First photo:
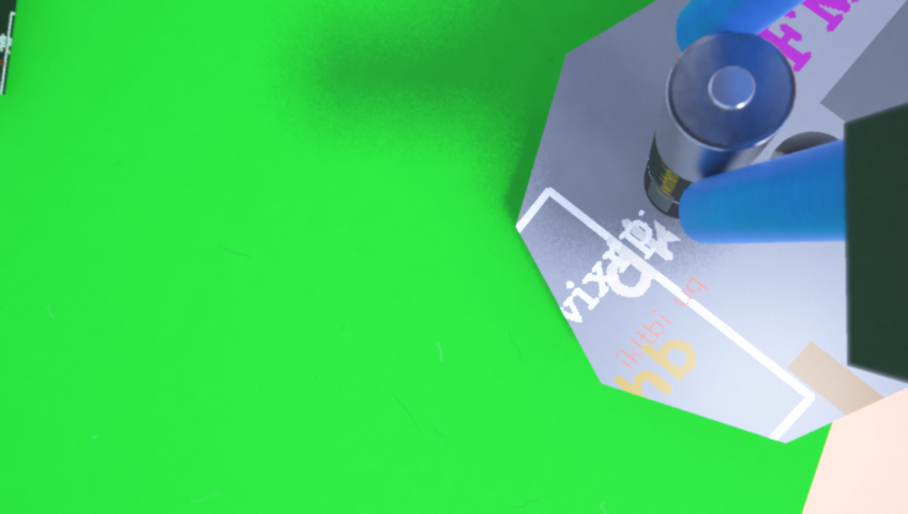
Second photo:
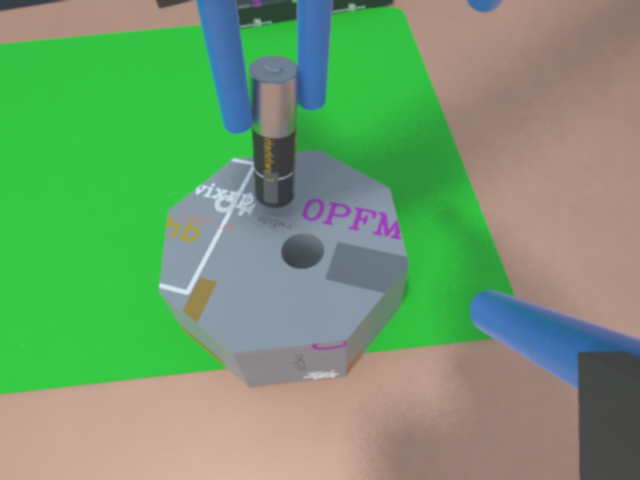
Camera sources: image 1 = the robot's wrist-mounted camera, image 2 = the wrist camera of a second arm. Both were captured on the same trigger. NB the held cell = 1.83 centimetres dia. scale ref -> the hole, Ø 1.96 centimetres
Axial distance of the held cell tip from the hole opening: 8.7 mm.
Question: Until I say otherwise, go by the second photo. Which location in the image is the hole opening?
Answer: (302, 250)

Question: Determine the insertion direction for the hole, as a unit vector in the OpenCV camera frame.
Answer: [0.04, 0.59, 0.81]

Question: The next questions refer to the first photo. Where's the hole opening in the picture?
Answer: (810, 173)

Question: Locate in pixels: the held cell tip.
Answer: (684, 180)

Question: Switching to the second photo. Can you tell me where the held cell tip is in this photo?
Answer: (274, 194)

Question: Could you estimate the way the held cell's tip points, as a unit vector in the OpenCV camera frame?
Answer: [-0.07, 0.62, 0.78]

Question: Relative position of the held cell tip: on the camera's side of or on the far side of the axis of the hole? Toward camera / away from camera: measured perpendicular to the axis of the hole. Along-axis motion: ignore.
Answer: Far side

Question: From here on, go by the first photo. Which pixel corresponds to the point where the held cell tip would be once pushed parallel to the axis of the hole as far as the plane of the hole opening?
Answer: (680, 183)

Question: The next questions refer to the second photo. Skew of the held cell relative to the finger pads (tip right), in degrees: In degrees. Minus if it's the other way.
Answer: -7

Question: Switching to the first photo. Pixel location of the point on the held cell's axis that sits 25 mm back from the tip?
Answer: (697, 154)

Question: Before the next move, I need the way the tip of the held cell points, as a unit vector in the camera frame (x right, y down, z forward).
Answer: [0.21, 0.10, 0.97]

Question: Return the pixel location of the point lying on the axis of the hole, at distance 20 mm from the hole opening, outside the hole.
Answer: (836, 163)

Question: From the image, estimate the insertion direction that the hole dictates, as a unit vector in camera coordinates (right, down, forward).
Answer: [0.21, -0.02, 0.98]

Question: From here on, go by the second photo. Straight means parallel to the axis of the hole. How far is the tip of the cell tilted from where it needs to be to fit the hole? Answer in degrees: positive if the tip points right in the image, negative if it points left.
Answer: -7°

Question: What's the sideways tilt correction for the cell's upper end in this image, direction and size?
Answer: Left, 7°

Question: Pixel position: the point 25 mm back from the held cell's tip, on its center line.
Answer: (274, 153)

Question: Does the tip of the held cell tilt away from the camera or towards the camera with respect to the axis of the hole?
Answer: Towards

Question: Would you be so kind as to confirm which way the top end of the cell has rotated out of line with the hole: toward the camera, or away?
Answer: Away

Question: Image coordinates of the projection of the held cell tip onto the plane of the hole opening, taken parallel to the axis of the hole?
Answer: (277, 206)
